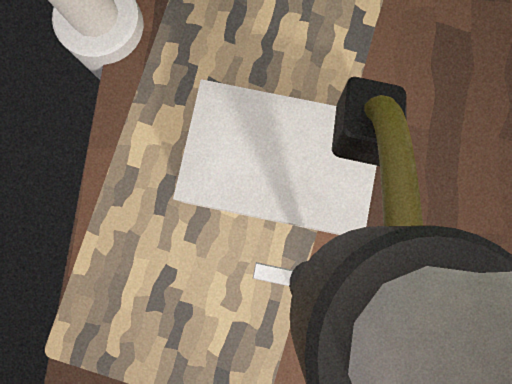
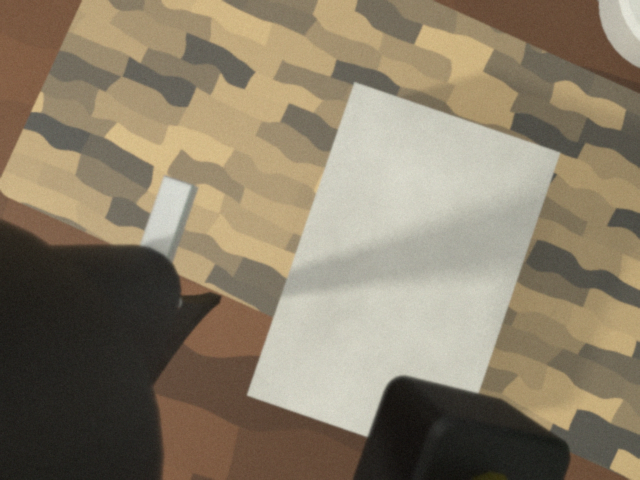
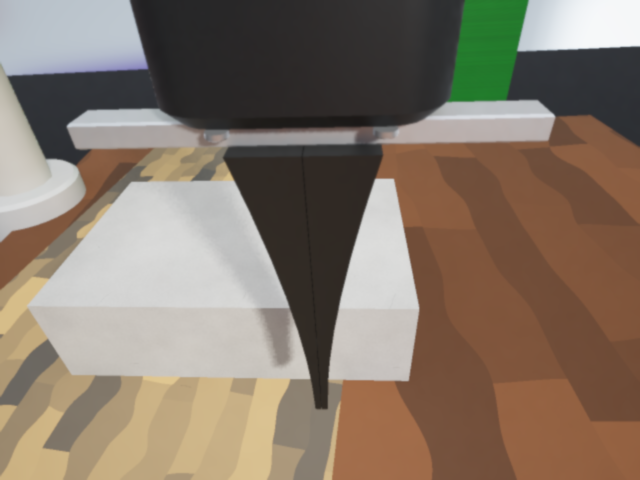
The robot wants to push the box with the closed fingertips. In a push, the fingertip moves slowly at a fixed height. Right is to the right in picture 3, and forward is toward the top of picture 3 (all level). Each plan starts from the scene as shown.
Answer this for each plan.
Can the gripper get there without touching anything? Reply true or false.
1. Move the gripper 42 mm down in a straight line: false
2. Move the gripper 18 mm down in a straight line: true
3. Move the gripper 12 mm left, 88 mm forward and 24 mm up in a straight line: false
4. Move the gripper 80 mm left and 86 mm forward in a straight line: false
